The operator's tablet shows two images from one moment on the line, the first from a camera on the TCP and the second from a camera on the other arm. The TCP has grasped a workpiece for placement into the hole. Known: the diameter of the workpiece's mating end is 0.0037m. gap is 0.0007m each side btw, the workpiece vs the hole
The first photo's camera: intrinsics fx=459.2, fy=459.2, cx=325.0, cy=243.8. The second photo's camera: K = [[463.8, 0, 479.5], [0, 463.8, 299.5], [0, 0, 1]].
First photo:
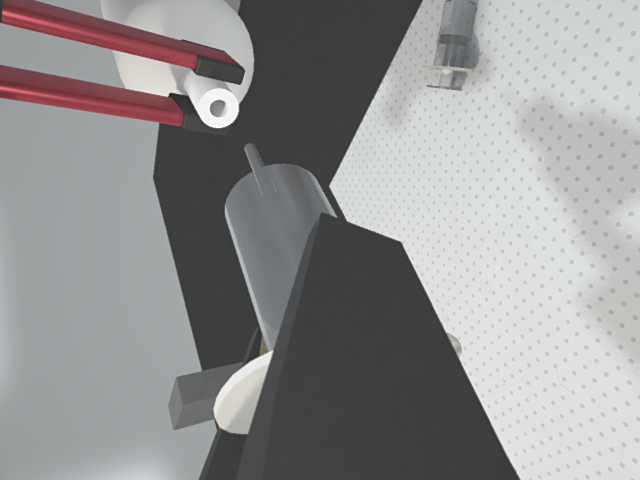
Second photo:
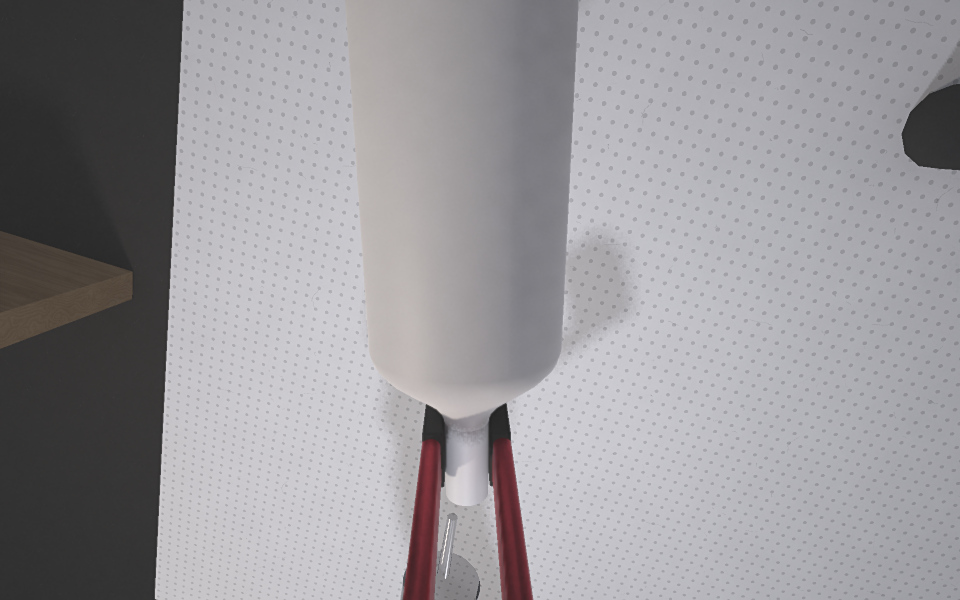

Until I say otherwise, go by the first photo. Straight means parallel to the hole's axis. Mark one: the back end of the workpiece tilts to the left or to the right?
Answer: left
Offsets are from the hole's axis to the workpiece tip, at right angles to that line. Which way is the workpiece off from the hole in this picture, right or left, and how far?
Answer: Right, 4.3 mm
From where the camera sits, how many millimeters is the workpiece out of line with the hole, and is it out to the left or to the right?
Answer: 4.3 mm, to the right
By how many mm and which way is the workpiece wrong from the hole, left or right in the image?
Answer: 4.3 mm right
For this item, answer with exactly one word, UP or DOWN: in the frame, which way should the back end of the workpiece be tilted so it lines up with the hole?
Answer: UP
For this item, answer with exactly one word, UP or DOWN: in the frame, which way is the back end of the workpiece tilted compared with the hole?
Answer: DOWN
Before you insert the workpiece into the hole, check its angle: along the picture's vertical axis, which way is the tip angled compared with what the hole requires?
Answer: Up
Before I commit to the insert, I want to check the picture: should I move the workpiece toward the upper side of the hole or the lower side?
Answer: Move it toward the upper side in the picture.
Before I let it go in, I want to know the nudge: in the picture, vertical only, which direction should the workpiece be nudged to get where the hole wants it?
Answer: Up
